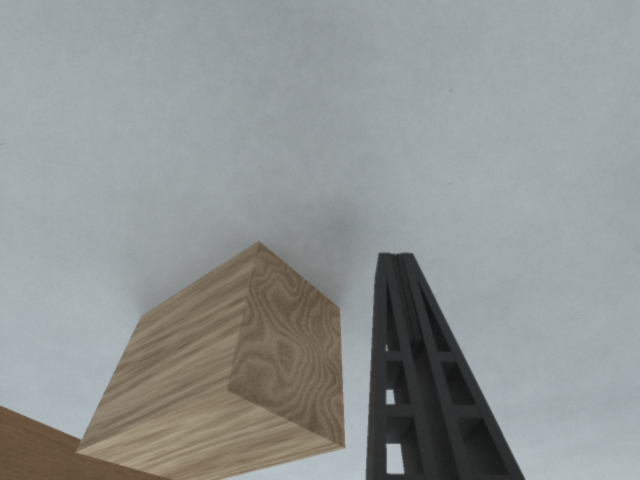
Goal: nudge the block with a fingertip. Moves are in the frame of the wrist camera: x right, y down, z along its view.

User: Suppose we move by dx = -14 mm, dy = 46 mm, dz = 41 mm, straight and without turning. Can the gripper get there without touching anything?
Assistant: No.

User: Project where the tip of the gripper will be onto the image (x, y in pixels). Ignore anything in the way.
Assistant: (333, 378)

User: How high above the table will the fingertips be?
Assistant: 32 mm
